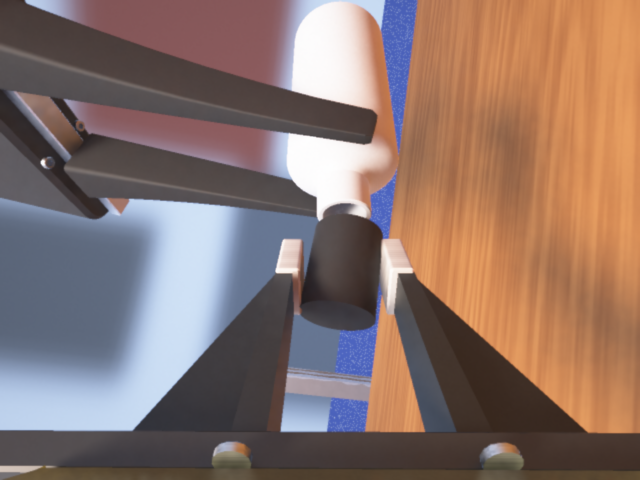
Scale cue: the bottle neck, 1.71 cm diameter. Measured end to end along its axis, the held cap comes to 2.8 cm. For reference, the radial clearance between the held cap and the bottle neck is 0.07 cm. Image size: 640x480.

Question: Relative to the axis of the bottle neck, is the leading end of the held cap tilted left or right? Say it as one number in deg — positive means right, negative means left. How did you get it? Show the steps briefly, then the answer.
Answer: Leading end at (348, 233)
20 mm back along its center line: (340, 290)
If it were straight, that would be at (351, 292)
The difference has a component of 10.8 px left
At about 3.47 px/mm, that's 10.8 / 3.47 = 3.1 mm
Its rear end leans asin(3.1 / 20) = 9° that way, so its leading end points right
Final answer: +9

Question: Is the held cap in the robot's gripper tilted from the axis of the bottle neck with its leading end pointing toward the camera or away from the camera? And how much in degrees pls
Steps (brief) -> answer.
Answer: Leading end at (348, 233)
20 mm back along its center line: (340, 290)
If it were straight, that would be at (351, 292)
The difference has a component of 1.2 px toward the camera
At about 1.32 px/mm, that's 1.2 / 1.32 = 0.9 mm
Its rear end leans asin(0.9 / 20) = 3° that way, so its leading end points away from the camera
Final answer: 3 deg away

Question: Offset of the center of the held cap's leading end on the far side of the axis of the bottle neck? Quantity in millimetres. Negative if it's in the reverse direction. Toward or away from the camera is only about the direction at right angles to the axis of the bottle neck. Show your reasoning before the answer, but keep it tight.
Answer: Leading end at (348, 233), bottle neck at (344, 215)
Gap along the axis ≈ 4.6 mm
Pushed straight on, it lands at (348, 221)
Its miss has a component of 5.7 px away from the camera
Scale that way ≈ 1.73 px/mm
Offset = 5.7 / 1.73 = 3.3 mm
Final answer: +3.3
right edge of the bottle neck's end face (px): (371, 214)
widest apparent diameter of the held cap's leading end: 68 px
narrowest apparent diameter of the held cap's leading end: 37 px
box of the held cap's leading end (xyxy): [315, 212, 383, 251]
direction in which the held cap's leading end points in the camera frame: [0.16, -0.83, 0.53]
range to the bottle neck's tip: 11.6 cm
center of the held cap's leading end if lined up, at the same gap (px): (344, 228)
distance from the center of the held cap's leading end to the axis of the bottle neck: 3.5 mm
